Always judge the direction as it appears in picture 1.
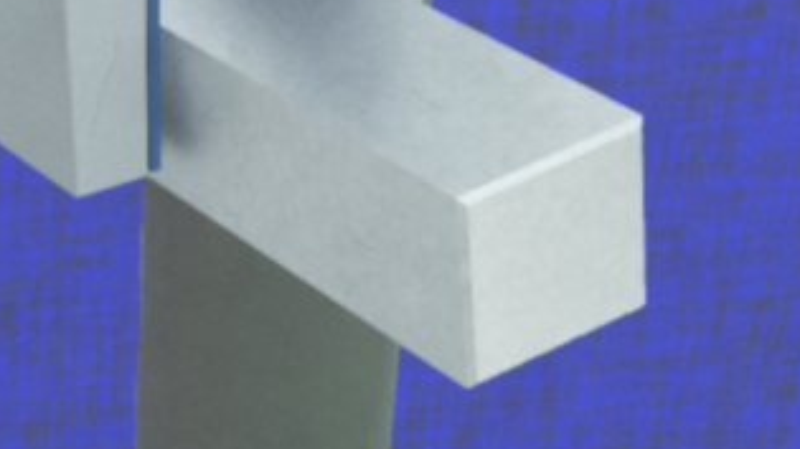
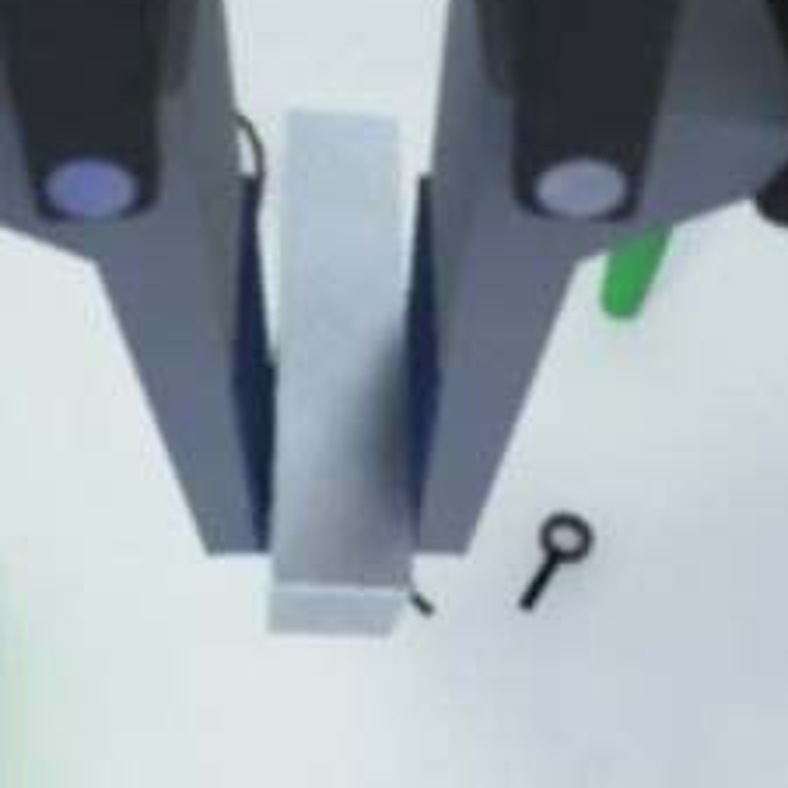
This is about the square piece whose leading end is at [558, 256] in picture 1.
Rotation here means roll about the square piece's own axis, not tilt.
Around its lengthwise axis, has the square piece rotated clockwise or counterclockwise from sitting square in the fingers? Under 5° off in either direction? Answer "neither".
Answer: Counterclockwise

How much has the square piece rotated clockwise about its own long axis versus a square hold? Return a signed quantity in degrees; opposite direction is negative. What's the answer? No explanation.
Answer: -6

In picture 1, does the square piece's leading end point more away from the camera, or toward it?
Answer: Toward
